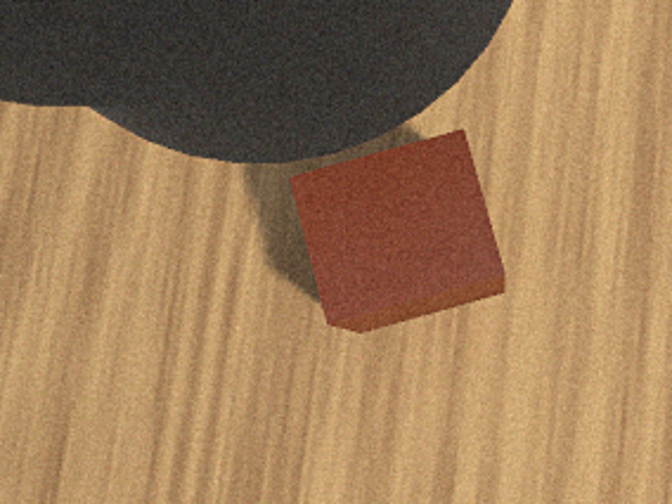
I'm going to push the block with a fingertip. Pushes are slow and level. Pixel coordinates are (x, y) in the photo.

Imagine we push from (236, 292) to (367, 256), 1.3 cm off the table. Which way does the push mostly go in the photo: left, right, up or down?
right

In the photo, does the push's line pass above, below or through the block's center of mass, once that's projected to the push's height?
Through it

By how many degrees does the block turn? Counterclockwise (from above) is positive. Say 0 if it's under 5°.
0
